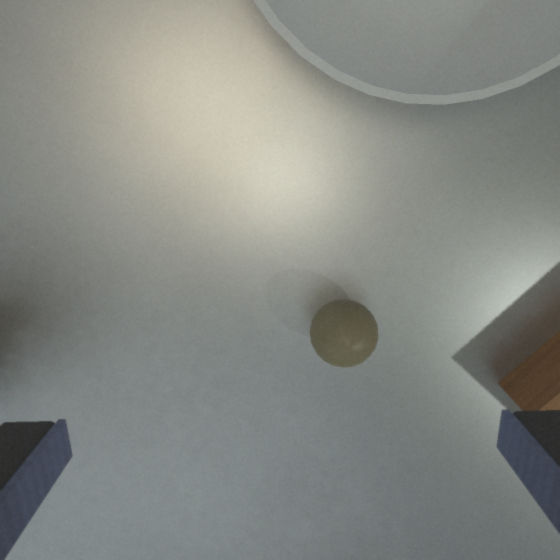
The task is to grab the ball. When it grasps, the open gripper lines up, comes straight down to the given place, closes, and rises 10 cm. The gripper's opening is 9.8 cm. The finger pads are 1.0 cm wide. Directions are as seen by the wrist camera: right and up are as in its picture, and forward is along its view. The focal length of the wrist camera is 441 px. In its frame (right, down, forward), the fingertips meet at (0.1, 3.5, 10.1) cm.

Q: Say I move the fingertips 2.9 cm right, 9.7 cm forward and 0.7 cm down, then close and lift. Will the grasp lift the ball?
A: No.

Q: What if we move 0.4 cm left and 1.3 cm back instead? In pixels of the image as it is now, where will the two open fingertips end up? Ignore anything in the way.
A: (17, 459) and (506, 448)

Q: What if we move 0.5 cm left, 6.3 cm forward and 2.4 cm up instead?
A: (136, 312) and (400, 306)

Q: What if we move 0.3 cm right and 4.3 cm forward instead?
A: (141, 390) and (441, 383)

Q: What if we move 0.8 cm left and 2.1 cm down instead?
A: (33, 530) and (461, 521)

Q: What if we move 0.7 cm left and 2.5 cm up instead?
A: (40, 329) and (468, 319)

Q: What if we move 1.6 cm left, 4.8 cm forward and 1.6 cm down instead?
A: (90, 434) and (380, 428)

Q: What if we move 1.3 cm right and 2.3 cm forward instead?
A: (155, 407) and (502, 399)
